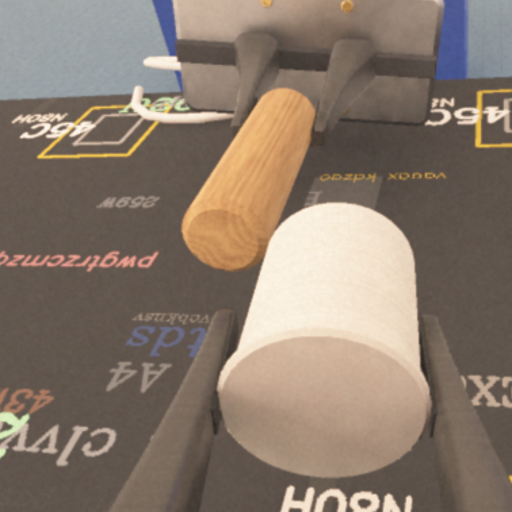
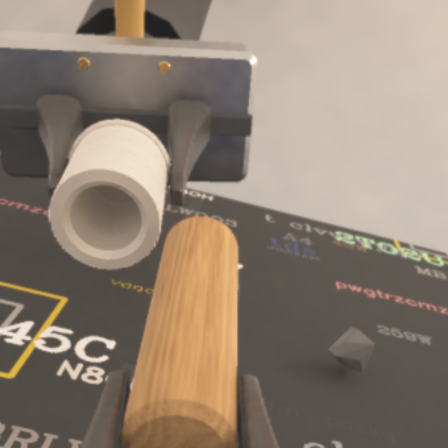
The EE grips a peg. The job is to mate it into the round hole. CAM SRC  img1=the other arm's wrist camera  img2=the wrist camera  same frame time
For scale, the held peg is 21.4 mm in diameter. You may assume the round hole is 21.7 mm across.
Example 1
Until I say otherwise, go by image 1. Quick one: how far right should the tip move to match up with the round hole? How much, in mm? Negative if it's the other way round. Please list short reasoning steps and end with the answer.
Tip at (222, 240), round hole at (340, 267)
Gap along the axis ≈ 10.6 mm
Pushed straight in, it lands at (212, 265)
Its miss has a component of 123.8 px left
Scale that way ≈ 4.42 px/mm
Offset = 123.8 / 4.42 = 28.0 mm
=> 28.0
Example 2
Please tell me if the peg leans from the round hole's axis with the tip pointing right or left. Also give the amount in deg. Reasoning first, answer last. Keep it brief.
Tip at (222, 240)
50 mm back along its center line: (267, 153)
If it were straight, that would be at (258, 154)
The difference has a component of 8.8 px right
At about 3.3 px/mm, that's 8.8 / 3.3 = 2.7 mm
Its back end leans asin(2.7 / 50) = 3° that way, so its tip points left
=> 3° left
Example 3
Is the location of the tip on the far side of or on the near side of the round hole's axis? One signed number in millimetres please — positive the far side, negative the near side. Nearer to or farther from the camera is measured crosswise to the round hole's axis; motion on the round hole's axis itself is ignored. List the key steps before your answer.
Image 1: tip at (222, 240), round hole at (340, 267)
Image 2: tip at (201, 247), round hole at (105, 221)
Let g be the gap along the axis, d the offset away from image 1's camera, and s the offset to the right in image 1
s ≈ -28.0 mm
In image 1 it looks 3.2 mm out along the axis: 0.57 g - 0.81 d - 0.14 s = 3.2
In image 2 it looks -1.6 mm out along the axis: 0.44 g + 0.77 d + 0.46 s = -1.6
Solving: g = 10.8 mm, d = 8.5 mm
=> 8.5
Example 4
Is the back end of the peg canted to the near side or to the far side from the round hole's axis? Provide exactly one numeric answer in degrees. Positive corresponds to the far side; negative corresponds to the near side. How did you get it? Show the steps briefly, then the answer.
Tip at (222, 240)
50 mm back along its center line: (267, 153)
If it were straight, that would be at (258, 154)
The difference has a component of 2.8 px to the near side
At about 2.92 px/mm, that's 2.8 / 2.92 = 1.0 mm
Its back end leans asin(1.0 / 50) = 1° that way, so its tip points to the far side
=> -1
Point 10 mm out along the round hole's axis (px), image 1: (342, 243)
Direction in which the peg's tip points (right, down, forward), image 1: [-0.09, 0.57, -0.82]
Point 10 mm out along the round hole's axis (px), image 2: (100, 236)
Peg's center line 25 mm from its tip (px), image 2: (196, 291)
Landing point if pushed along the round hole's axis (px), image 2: (201, 231)
